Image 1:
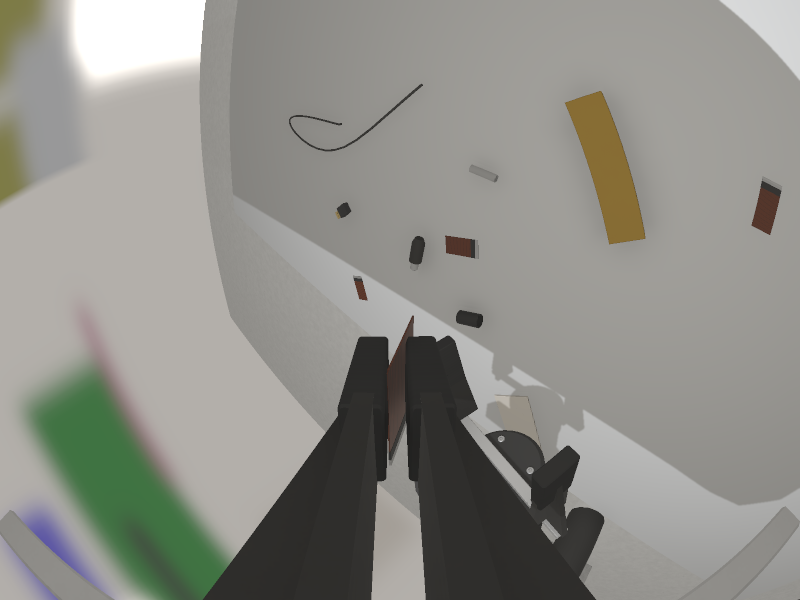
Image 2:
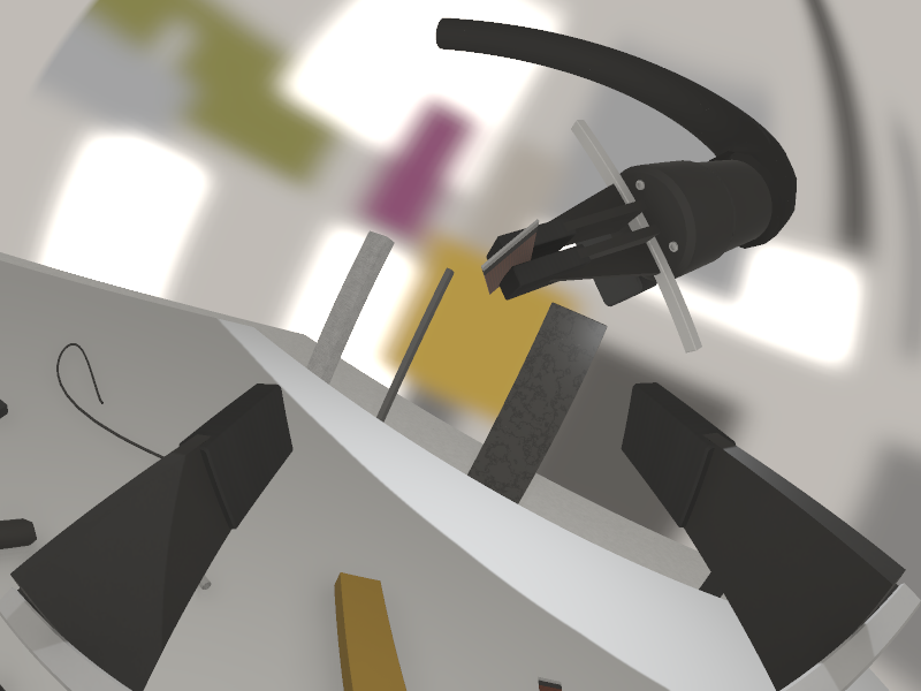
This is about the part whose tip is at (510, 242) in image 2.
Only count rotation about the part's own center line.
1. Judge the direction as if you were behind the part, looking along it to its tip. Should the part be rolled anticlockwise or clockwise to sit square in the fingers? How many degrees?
17.4° anticlockwise
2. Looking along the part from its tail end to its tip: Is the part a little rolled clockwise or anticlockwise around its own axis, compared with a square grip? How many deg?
17.4° clockwise
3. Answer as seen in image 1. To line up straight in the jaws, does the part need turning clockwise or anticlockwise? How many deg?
17.4° anticlockwise
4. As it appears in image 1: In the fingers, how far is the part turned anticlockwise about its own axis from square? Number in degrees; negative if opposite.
-17.4
